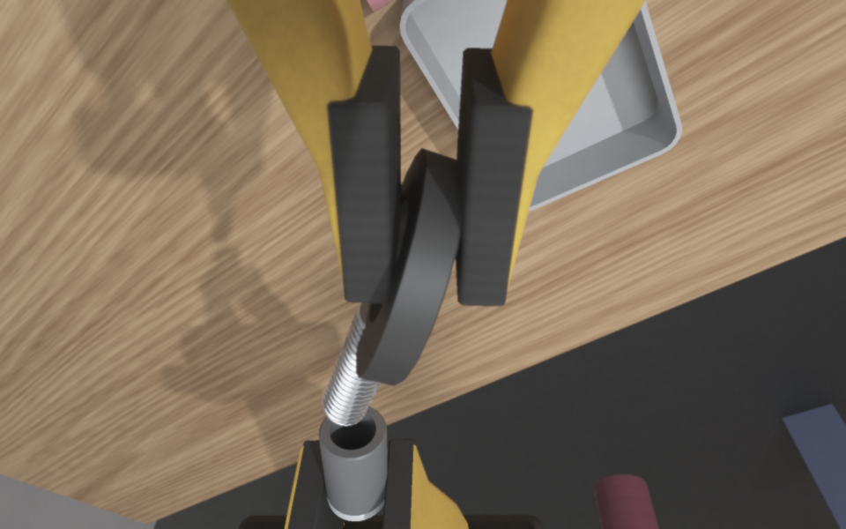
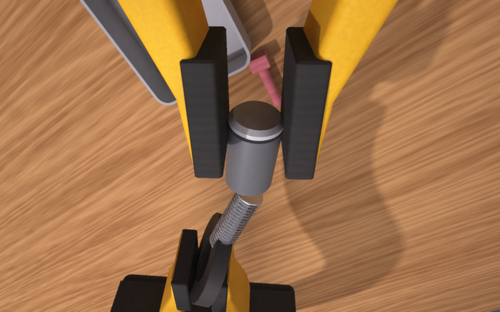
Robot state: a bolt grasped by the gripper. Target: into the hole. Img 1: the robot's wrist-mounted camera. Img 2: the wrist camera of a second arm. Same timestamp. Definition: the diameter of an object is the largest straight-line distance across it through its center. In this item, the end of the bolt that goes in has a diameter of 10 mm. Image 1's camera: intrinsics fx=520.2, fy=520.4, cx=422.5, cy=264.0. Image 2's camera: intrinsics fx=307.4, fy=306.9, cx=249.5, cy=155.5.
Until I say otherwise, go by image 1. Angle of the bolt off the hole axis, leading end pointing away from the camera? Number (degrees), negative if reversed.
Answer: 9

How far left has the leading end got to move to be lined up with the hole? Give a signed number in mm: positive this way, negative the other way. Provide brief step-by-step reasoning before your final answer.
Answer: Leading end at (344,406), hole at (352,429)
Gap along the axis ≈ 7.9 mm
Pushed straight in, it lands at (346,429)
Its miss has a component of 6.8 px left
Scale that way ≈ 4.54 px/mm
Offset = 6.8 / 4.54 = 1.5 mm
=> -1.5

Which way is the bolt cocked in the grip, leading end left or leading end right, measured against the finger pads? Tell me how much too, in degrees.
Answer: 18° left
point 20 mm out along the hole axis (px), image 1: (348,367)
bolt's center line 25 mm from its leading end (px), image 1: (375,334)
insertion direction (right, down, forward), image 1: [-0.03, 0.81, 0.58]
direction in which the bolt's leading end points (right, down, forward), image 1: [-0.33, 0.70, 0.63]
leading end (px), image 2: (250,193)
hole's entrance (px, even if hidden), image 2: (248,178)
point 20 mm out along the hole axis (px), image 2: (243,213)
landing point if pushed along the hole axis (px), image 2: (253,178)
